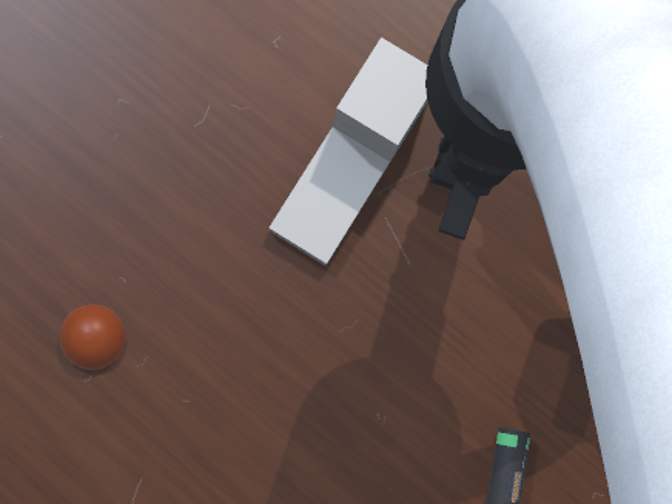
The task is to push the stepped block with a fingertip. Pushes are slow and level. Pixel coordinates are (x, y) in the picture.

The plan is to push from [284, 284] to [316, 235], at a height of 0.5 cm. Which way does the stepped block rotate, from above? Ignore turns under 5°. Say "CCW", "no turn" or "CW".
no turn
